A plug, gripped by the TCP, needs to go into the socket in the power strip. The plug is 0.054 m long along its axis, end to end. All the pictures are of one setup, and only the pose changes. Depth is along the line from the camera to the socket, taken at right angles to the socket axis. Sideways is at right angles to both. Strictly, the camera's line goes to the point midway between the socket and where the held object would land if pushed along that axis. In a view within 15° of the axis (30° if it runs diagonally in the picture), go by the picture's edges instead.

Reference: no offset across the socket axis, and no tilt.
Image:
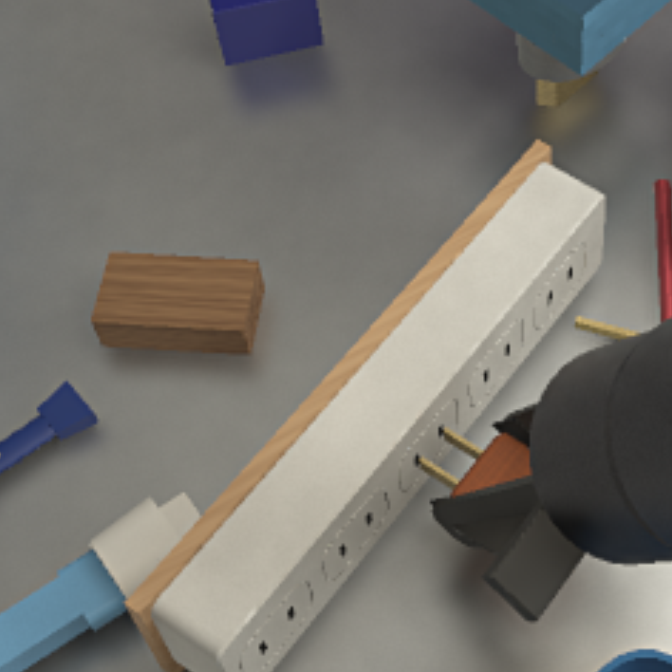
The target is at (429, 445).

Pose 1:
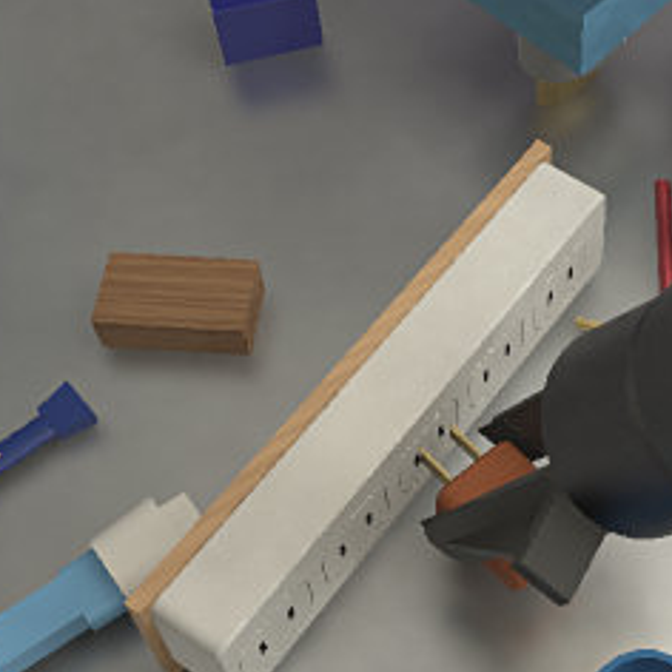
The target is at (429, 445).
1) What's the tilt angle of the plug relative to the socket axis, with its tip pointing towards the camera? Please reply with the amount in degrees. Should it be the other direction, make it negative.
-4

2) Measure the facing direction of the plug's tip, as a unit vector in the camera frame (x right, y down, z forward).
[-0.71, -0.61, 0.37]

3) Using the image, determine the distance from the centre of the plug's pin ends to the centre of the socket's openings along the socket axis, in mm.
1.6 mm

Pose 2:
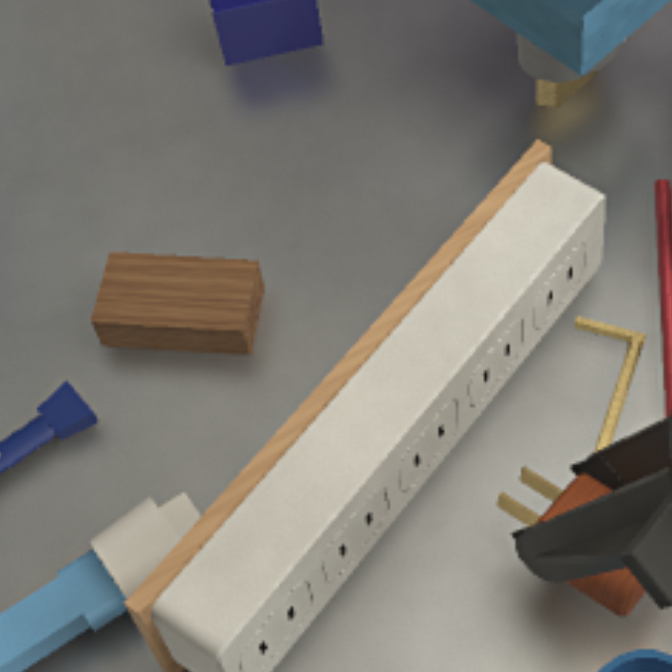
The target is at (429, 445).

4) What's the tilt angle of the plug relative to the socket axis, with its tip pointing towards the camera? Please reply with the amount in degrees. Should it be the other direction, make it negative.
0

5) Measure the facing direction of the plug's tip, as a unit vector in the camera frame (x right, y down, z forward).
[-0.84, -0.47, 0.28]

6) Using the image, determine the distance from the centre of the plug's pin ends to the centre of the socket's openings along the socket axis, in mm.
29.5 mm

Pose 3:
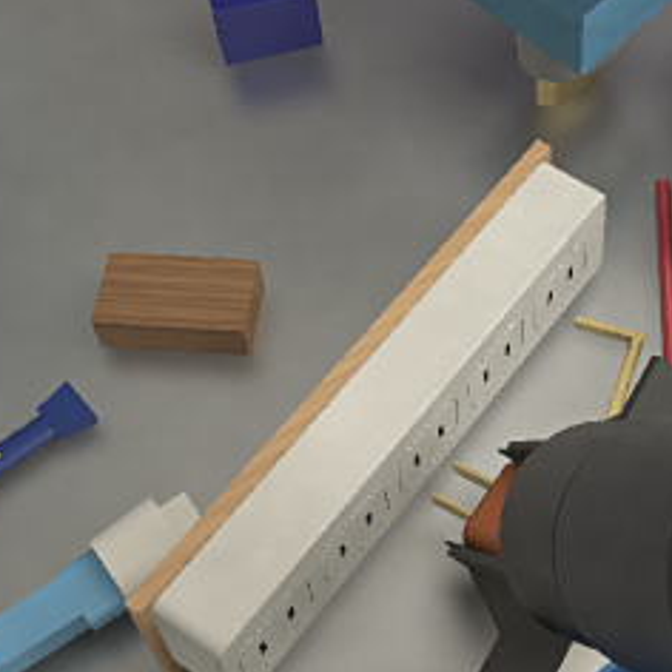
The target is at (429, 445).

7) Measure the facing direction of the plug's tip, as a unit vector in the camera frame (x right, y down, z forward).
[-0.87, -0.40, 0.28]

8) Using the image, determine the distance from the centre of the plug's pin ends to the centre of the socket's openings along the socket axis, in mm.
8.2 mm

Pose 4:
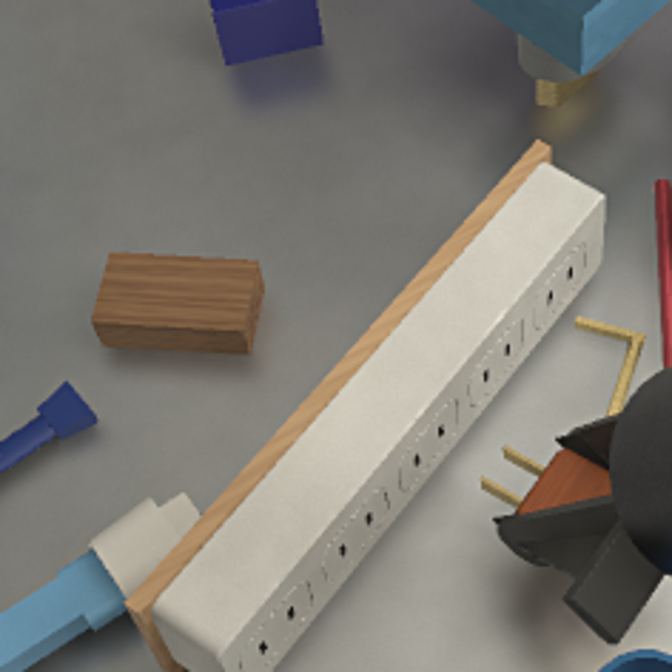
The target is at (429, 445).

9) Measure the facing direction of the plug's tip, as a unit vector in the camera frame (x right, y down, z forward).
[-0.86, -0.43, 0.28]

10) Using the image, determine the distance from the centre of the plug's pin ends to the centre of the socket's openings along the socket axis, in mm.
22.4 mm

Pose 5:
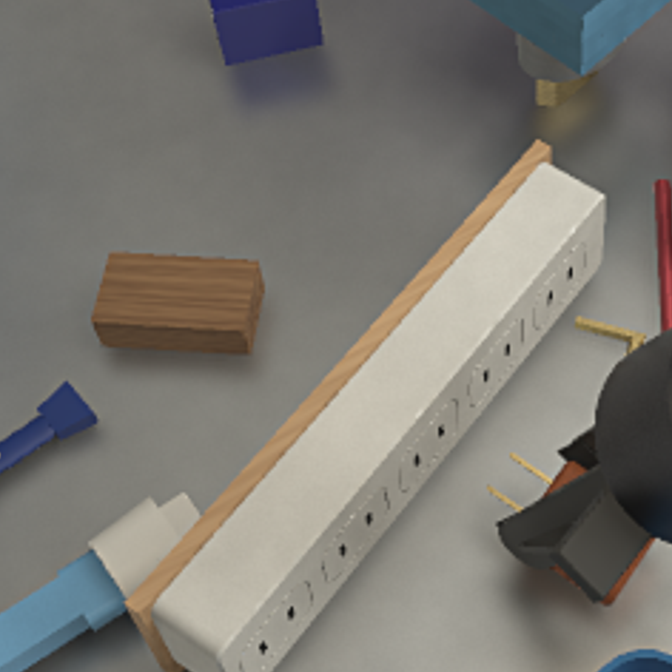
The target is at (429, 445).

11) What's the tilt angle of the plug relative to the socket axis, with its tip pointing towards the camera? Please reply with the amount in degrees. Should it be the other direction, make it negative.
10

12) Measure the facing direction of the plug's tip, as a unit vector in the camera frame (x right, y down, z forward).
[-0.83, -0.55, 0.12]

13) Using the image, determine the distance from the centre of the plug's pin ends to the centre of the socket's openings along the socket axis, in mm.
22.3 mm

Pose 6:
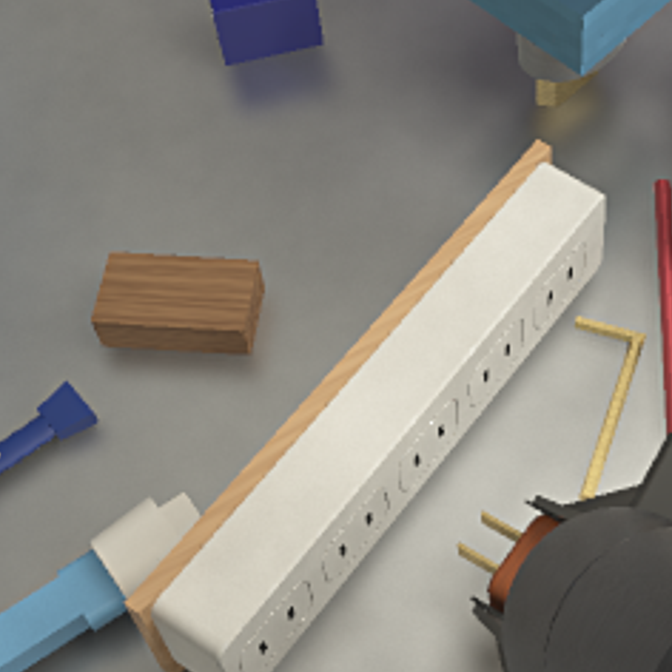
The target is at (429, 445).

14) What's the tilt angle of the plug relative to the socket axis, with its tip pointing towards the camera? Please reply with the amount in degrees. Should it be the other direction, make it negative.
-3

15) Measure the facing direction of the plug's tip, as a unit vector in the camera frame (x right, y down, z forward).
[-0.85, -0.42, 0.32]

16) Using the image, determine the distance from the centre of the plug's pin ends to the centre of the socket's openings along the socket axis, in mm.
27.6 mm

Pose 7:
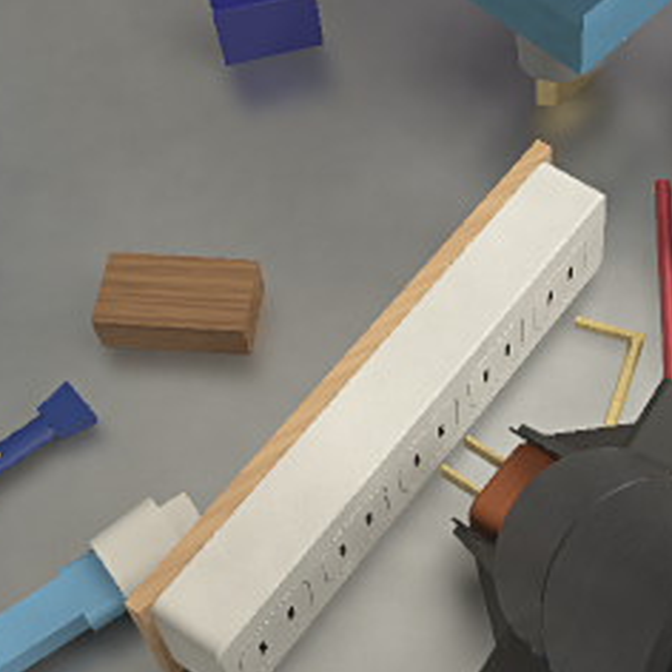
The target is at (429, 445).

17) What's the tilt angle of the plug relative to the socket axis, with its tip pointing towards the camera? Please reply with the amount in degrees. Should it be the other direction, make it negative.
2

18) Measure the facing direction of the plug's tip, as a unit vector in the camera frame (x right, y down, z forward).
[-0.83, -0.49, 0.25]

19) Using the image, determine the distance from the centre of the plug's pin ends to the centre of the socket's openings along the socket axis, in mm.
8.2 mm
